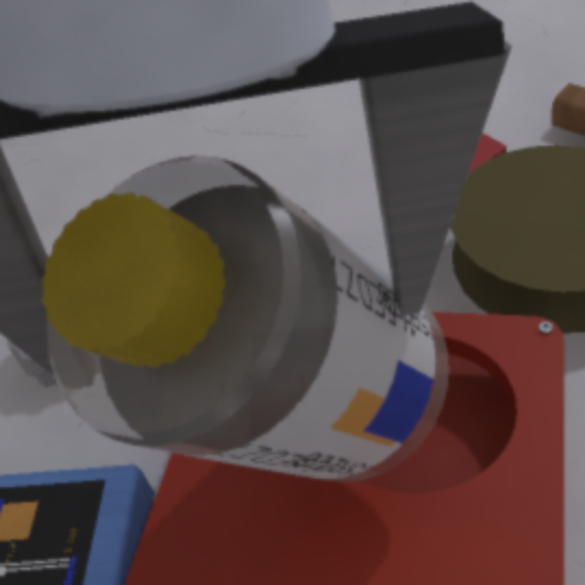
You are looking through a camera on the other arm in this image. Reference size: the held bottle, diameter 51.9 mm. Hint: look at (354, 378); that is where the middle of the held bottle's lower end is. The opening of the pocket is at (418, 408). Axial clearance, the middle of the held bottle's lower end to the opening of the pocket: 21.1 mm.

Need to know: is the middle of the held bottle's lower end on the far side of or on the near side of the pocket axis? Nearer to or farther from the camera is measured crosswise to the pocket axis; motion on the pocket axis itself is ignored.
Near side

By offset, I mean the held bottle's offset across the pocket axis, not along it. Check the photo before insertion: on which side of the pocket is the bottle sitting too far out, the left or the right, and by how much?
The left, 16 mm

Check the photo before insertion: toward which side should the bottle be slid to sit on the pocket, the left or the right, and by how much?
The right, 16 mm

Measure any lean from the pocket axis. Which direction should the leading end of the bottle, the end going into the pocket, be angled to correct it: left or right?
left

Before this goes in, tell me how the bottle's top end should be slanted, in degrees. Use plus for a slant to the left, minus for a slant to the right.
-22°

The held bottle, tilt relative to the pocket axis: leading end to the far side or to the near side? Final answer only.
Far side

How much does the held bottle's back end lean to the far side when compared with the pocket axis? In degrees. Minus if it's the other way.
-23

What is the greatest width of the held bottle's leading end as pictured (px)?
191 px

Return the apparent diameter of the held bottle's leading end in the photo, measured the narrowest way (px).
167 px

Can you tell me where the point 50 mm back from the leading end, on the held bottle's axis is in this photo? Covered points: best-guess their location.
(238, 327)

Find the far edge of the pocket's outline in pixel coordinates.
(406, 335)

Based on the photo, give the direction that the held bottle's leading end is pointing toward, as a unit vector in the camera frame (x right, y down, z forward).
[0.32, 0.20, 0.93]

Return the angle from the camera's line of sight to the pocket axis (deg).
37 degrees

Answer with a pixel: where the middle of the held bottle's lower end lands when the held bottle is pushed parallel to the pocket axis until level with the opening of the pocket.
(363, 427)

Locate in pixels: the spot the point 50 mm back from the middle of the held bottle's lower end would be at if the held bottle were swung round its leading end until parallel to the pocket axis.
(325, 225)
